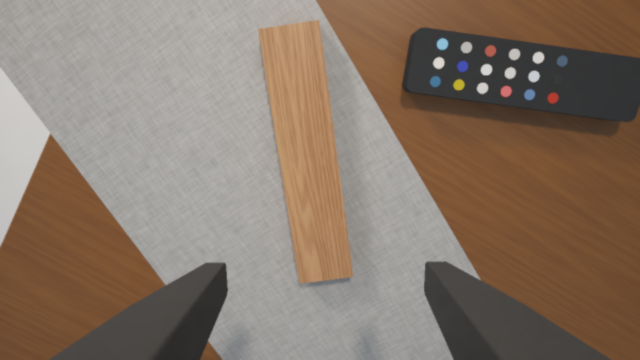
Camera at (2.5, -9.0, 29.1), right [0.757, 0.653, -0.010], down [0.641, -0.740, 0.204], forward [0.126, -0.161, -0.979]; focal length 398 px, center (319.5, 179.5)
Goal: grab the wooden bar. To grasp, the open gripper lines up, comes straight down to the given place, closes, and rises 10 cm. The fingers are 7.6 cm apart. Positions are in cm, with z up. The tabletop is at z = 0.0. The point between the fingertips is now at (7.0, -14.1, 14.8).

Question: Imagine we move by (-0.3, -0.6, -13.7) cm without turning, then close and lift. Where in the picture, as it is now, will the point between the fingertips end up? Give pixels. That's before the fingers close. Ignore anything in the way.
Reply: (316, 196)

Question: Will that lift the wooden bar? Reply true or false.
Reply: true

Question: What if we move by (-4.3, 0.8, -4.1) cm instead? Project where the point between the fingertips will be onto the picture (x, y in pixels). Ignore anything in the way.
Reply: (267, 170)

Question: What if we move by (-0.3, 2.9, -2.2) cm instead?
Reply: (365, 202)

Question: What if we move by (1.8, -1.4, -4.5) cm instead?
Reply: (333, 278)

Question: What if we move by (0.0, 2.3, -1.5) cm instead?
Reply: (361, 223)

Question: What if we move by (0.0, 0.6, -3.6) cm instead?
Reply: (333, 234)

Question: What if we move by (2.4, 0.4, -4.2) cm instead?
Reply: (367, 263)

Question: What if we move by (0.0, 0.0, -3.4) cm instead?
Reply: (325, 245)

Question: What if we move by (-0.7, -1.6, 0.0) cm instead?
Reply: (284, 296)
